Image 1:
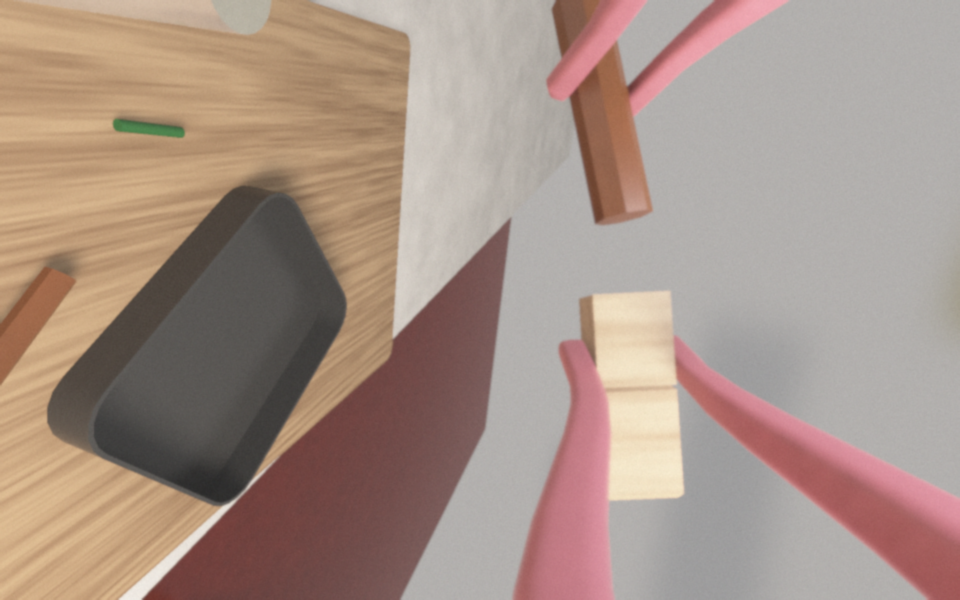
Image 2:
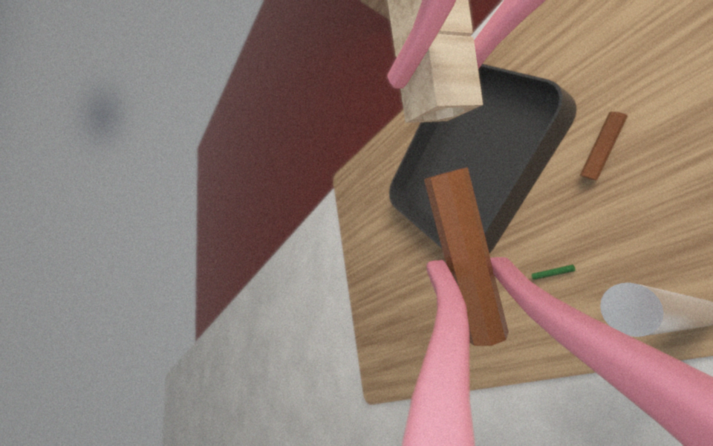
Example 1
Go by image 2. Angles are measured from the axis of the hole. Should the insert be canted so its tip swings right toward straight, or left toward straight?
Right
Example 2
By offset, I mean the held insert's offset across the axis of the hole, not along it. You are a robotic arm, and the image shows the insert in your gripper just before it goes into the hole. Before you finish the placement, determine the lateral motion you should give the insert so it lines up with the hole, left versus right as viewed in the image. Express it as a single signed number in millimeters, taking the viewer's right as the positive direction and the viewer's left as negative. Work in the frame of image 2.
+2 mm
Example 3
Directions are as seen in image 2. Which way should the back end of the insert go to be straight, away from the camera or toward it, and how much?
Toward the camera, 5 degrees.
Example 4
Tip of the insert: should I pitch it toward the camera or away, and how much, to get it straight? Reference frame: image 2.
Away, 5°
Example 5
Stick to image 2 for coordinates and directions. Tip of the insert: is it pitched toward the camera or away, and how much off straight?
Toward, 5°
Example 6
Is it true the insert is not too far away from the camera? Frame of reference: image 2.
Yes
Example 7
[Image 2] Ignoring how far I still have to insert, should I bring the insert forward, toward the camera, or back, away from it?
I should bring it back.
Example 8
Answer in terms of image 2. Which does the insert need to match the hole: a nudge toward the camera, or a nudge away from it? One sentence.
It needs a nudge away from the camera.
